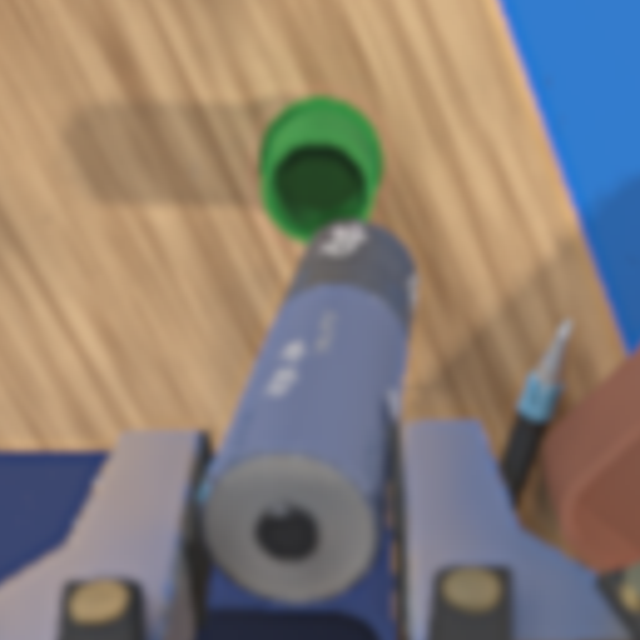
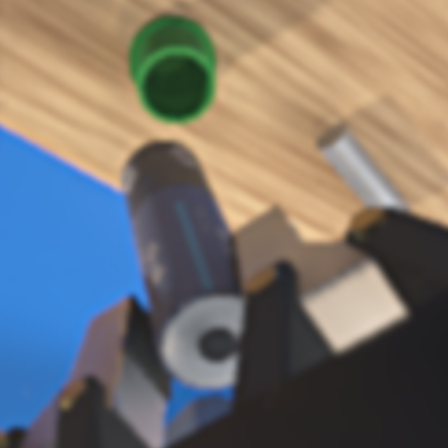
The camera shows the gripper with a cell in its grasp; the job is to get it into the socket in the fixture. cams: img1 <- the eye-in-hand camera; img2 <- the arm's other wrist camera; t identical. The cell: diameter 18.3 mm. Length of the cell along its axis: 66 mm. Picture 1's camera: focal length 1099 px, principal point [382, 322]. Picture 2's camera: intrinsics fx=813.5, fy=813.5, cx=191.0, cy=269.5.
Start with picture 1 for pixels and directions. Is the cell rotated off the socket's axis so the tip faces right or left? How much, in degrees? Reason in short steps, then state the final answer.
Tip at [357, 278]
50 mm back along its center line: [310, 449]
If it were straight, that would be at [359, 447]
The difference has a component of 48.4 px left
At about 9.2 px/mm, that's 48.4 / 9.2 = 5.3 mm
Its rear end leans asin(5.3 / 50) = 6° that way, so its tip points right
So: right, 6°

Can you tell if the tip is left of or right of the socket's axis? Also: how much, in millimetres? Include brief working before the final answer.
Tip at [357, 278], socket at [318, 190]
Gap along the axis ≈ 44.5 mm
Pushed straight in, it lands at [357, 190]
Its miss has a component of 38.7 px right
Scale that way ≈ 5.34 px/mm
Offset = 38.7 / 5.34 = 7.2 mm
So: right, 7.2 mm
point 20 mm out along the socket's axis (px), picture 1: [314, 225]
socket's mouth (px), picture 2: [177, 87]
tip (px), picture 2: [162, 177]
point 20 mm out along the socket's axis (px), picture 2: [182, 116]
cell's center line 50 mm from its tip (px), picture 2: [200, 292]
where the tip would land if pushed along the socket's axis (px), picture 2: [154, 101]

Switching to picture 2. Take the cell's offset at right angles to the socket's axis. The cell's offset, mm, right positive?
-6.5 mm

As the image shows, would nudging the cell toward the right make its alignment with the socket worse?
No

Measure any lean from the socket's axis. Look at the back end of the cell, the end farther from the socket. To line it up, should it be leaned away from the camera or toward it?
Away
